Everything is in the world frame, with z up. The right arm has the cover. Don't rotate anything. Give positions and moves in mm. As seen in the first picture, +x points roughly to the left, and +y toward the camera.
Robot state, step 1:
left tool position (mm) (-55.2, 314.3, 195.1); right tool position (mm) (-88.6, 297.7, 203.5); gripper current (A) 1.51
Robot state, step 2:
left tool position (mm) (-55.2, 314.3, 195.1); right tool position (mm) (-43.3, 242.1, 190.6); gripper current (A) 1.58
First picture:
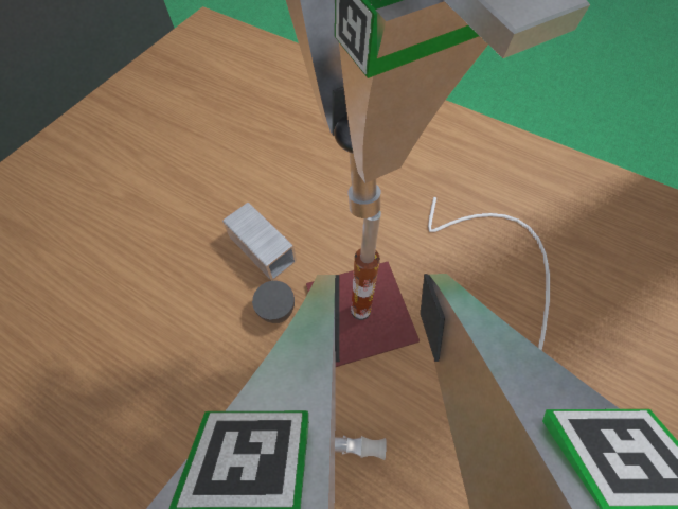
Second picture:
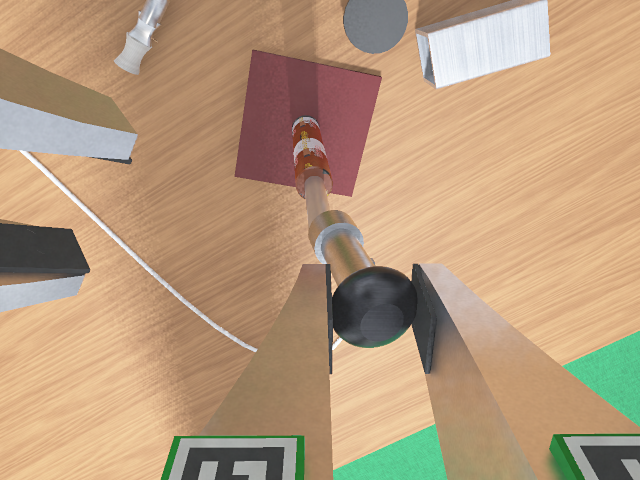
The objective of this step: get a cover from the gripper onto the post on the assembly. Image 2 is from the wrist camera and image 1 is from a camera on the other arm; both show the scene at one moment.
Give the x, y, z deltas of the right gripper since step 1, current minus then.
(45.3, -55.6, -12.9)

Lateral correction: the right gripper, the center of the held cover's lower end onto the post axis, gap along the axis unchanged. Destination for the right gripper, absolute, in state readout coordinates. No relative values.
(-47.7, 242.6, 190.6)
